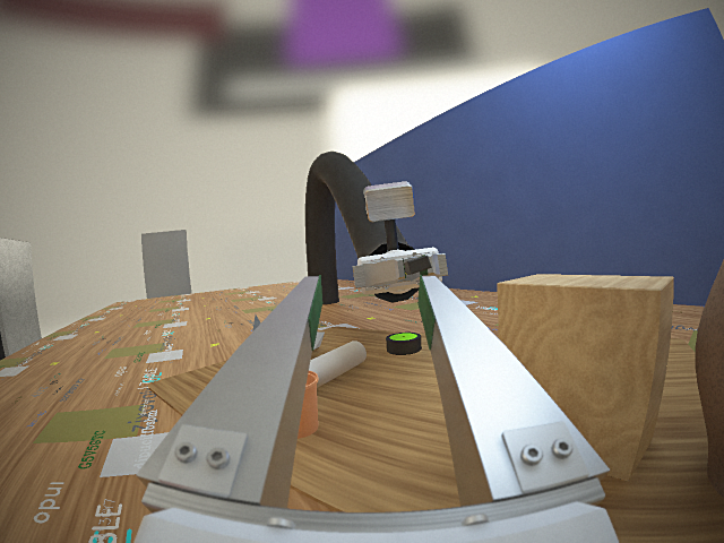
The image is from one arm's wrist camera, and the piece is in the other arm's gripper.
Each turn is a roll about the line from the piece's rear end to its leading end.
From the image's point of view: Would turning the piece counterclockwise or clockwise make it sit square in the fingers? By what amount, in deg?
10 degrees clockwise
